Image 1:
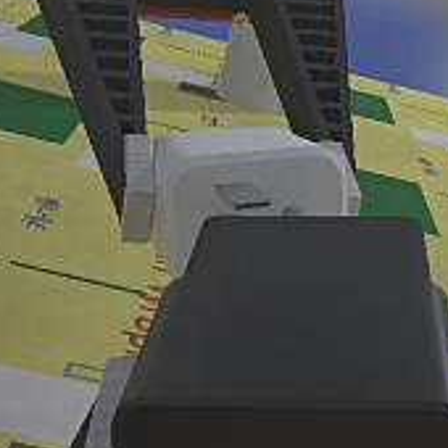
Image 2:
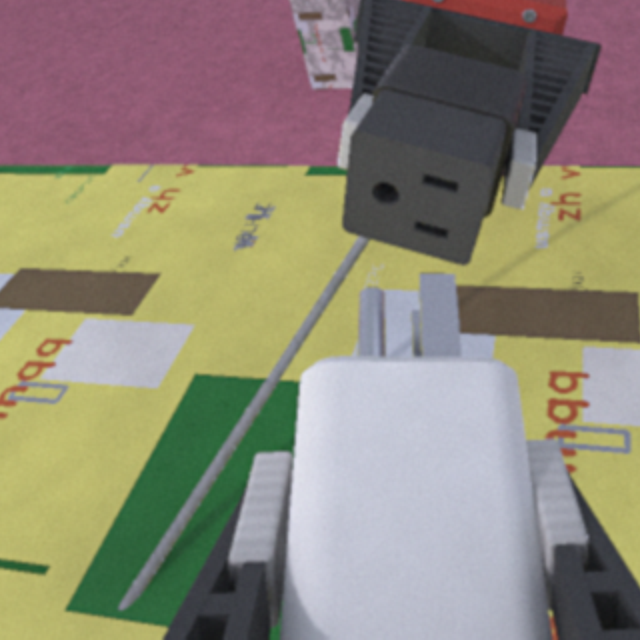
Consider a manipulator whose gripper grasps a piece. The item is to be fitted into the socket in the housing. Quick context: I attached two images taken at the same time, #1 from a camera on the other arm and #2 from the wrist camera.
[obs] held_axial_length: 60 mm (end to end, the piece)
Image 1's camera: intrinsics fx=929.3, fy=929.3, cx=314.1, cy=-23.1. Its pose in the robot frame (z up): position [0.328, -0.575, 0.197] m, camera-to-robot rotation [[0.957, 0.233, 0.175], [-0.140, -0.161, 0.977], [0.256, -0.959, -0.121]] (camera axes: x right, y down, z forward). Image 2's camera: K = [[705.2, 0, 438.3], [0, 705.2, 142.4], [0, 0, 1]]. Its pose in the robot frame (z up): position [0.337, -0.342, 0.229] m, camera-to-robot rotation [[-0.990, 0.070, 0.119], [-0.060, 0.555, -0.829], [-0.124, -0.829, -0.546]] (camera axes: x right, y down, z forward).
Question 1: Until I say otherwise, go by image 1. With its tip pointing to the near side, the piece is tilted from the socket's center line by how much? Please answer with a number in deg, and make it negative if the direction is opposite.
16.0

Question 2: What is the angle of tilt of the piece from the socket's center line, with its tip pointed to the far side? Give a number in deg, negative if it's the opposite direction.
-16.0

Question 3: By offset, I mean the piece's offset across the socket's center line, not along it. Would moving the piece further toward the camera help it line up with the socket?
Yes

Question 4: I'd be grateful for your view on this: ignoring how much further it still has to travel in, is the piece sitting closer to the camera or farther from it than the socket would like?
farther

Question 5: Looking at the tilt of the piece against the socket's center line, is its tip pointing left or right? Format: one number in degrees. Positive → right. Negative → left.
16.8

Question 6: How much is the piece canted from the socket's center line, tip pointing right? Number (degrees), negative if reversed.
16.8
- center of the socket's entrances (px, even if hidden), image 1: (312, 310)
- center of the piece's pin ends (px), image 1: (285, 241)
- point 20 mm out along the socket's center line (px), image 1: (318, 243)
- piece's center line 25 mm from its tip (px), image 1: (252, 213)
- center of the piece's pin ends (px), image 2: (404, 292)
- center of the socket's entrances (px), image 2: (412, 201)
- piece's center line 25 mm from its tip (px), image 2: (407, 430)
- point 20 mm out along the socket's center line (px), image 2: (383, 262)
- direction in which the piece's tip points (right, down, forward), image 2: [-0.05, -0.73, 0.68]
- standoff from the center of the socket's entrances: 0.024 m
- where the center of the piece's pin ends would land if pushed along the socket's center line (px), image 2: (436, 214)
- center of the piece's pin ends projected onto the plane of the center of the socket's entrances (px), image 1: (272, 322)

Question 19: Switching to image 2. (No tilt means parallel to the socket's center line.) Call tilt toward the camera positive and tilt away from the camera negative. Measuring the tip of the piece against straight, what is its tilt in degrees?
+9.9°

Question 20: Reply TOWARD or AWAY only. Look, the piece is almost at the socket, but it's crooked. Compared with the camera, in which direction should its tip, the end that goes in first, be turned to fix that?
AWAY

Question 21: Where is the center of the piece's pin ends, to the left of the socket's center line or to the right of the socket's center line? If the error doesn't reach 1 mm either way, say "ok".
right

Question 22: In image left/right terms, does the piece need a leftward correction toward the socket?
Yes
